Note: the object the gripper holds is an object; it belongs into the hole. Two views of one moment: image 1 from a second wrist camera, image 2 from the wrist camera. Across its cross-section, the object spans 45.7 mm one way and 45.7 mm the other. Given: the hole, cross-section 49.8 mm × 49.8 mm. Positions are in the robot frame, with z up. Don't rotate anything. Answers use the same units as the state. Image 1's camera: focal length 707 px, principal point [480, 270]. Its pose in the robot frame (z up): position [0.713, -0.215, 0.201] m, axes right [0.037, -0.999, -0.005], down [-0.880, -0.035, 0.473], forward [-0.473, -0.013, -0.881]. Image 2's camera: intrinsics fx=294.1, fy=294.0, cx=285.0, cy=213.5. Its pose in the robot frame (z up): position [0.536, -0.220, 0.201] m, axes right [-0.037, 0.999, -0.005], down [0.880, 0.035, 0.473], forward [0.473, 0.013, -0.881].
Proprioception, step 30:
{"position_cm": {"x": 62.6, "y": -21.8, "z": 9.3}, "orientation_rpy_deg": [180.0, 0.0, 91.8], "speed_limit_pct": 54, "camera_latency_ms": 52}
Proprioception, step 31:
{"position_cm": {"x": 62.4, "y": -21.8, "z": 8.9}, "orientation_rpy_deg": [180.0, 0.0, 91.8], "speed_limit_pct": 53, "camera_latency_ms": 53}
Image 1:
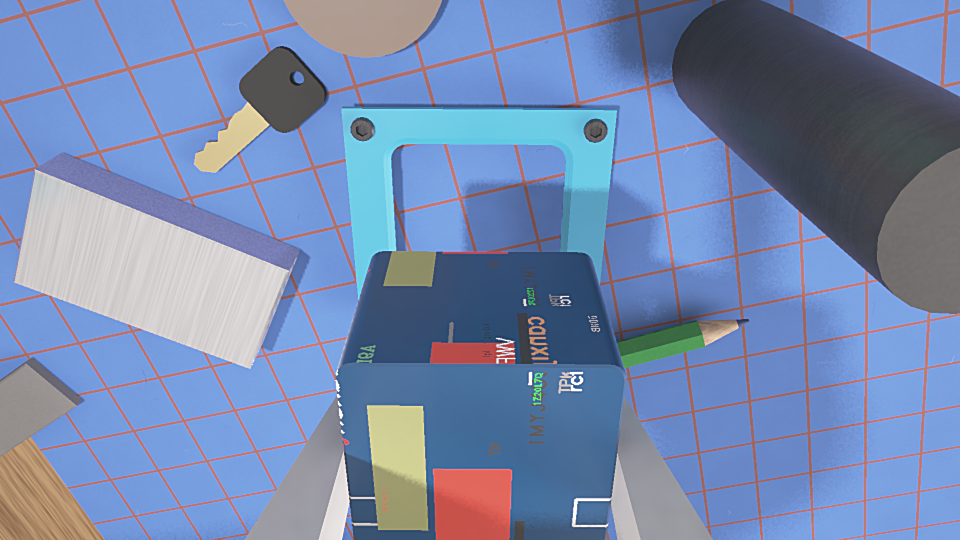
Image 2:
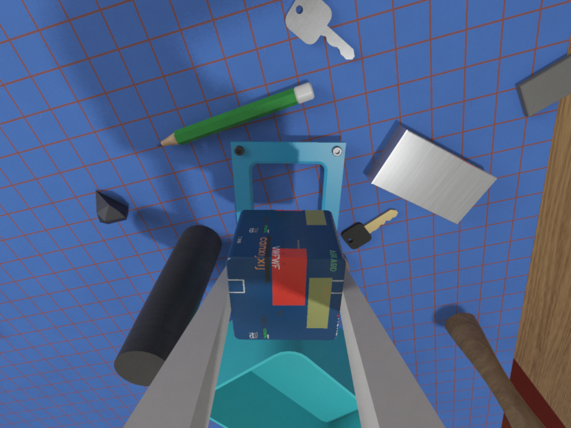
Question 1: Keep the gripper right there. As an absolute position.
{"x": 62.4, "y": -21.8, "z": 8.9}

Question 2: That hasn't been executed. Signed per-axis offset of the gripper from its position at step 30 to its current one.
{"x": -0.2, "y": 0.0, "z": -0.4}

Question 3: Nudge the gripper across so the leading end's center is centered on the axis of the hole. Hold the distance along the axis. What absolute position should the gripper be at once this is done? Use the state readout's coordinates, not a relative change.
{"x": 62.4, "y": -21.7, "z": 8.9}
